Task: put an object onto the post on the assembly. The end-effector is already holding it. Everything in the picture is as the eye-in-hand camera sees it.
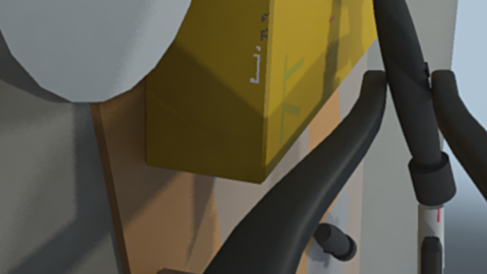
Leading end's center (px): (436, 193)
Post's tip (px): (430, 205)
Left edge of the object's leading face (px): (416, 197)
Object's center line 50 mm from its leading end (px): (395, 27)
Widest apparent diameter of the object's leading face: 42 px
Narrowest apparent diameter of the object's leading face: 24 px
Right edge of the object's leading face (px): (456, 190)
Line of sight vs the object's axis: 56°
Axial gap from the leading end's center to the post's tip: 3.1 mm
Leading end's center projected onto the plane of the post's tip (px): (436, 205)

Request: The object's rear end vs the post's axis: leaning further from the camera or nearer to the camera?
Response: Nearer

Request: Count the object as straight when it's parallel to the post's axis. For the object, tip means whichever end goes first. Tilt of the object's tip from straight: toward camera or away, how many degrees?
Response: Away, 18°

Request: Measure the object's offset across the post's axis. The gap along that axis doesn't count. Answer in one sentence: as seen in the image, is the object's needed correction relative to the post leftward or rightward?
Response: Its needed correction is leftward.

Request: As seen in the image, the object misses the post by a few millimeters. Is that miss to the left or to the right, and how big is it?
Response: To the right, 1.5 mm
